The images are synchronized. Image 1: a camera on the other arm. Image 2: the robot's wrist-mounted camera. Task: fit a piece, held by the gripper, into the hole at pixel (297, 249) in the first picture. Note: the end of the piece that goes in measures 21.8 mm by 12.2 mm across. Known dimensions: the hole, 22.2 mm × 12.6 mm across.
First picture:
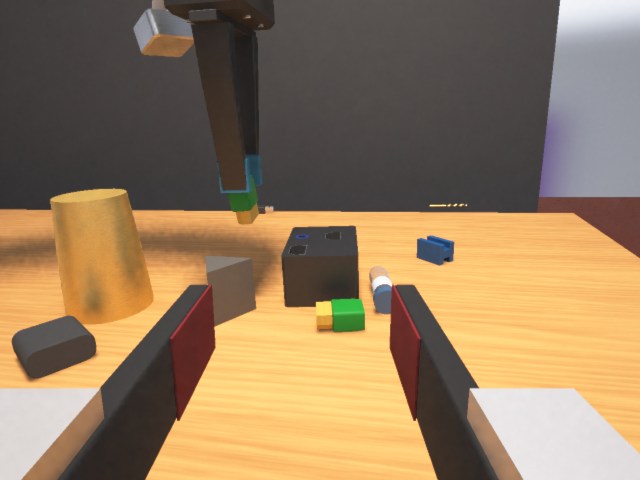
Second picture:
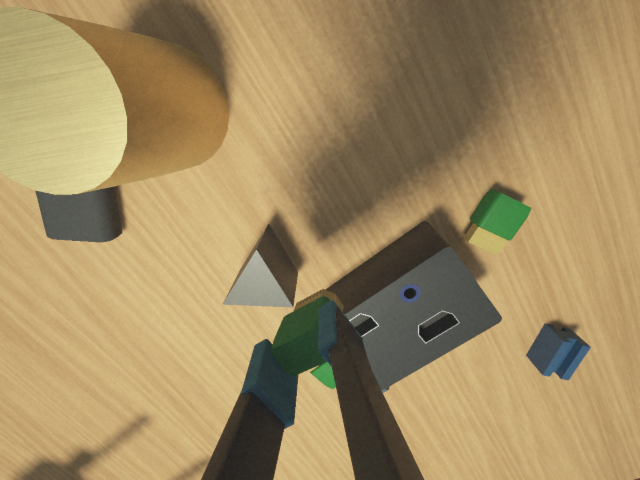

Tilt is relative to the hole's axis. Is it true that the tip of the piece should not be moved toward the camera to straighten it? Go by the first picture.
No
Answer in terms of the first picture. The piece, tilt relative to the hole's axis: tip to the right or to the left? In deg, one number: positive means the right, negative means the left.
6.6
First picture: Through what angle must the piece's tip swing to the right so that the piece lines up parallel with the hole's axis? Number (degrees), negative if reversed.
-6.6
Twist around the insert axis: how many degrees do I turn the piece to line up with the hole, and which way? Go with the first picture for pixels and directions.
4.4°, counterclockwise
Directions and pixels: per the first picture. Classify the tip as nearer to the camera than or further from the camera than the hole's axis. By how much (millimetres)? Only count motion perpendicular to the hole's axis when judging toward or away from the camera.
Further, 9.4 mm
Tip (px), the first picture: [248, 219]
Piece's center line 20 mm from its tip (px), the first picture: [243, 195]
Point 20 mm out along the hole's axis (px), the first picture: [296, 225]
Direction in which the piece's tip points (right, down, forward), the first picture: [0.14, 0.91, 0.39]
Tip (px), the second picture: [317, 305]
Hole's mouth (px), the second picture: [356, 328]
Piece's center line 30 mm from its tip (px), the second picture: [305, 347]
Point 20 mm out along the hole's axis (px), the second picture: [359, 352]
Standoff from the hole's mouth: 25.2 mm
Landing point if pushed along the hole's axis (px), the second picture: [317, 279]
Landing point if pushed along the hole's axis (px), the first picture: [251, 249]
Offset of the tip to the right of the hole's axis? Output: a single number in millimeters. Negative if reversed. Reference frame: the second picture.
-19.0
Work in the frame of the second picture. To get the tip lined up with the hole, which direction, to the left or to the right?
Right
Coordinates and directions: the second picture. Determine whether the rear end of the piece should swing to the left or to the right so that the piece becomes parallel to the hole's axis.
Right
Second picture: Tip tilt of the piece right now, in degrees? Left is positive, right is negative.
-8.2°
